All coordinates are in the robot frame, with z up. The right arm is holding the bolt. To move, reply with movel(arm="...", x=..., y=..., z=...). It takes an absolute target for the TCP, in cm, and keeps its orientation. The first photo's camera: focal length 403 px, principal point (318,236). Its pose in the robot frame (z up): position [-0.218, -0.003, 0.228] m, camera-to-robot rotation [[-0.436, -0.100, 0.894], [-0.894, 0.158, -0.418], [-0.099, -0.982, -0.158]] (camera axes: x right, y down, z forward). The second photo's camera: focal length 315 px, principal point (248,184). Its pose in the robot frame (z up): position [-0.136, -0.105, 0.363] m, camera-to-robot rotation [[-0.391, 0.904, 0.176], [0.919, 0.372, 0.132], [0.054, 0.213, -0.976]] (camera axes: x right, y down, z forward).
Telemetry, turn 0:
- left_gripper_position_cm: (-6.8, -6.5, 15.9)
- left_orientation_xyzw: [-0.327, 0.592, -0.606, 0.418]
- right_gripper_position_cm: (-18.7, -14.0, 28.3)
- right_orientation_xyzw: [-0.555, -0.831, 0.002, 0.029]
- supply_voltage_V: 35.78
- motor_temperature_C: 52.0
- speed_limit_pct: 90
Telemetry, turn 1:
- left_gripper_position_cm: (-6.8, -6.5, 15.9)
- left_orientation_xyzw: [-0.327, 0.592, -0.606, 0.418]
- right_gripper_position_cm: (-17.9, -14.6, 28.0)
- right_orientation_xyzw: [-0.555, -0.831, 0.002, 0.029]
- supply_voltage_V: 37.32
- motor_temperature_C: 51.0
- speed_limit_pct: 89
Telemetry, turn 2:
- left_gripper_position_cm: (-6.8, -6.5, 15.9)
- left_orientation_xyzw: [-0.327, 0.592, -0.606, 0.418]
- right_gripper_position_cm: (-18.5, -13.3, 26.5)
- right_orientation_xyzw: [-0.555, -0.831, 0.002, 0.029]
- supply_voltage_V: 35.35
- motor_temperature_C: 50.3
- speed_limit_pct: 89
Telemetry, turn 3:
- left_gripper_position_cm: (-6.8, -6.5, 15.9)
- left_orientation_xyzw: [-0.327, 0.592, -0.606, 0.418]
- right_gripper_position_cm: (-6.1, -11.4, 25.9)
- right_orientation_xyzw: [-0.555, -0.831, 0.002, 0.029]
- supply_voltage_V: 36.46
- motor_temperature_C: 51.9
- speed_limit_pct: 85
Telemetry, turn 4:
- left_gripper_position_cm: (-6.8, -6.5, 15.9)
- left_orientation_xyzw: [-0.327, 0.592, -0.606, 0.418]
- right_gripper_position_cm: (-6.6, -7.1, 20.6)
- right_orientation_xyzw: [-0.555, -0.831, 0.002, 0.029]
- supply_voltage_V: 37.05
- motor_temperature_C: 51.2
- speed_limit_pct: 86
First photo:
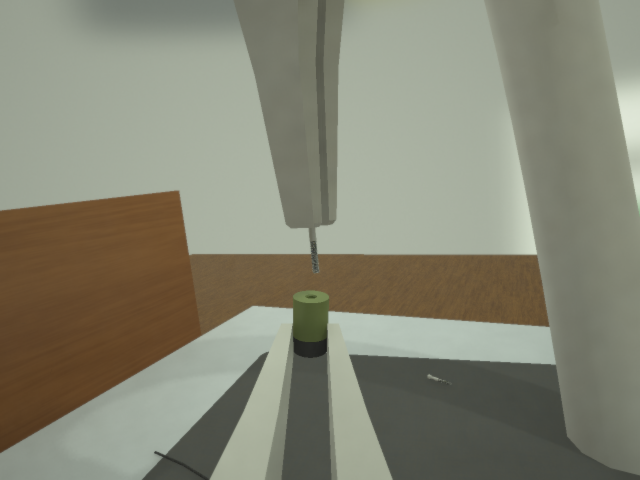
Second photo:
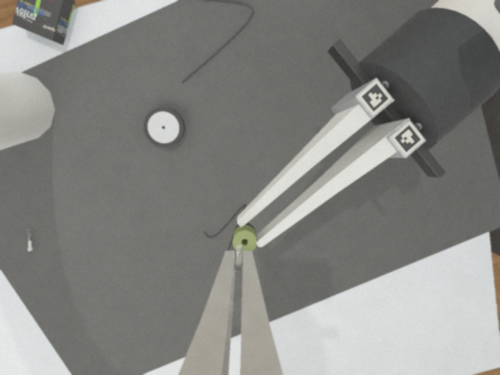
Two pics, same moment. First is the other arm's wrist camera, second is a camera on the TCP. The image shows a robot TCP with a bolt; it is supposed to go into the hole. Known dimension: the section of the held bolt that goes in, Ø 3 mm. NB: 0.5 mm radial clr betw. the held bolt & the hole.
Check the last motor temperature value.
51.2 C
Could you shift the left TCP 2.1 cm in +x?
movel(arm="left", x=-4.7, y=-6.5, z=15.9)
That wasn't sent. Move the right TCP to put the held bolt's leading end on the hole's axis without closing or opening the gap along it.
movel(arm="right", x=-6.7, y=-6.8, z=20.6)
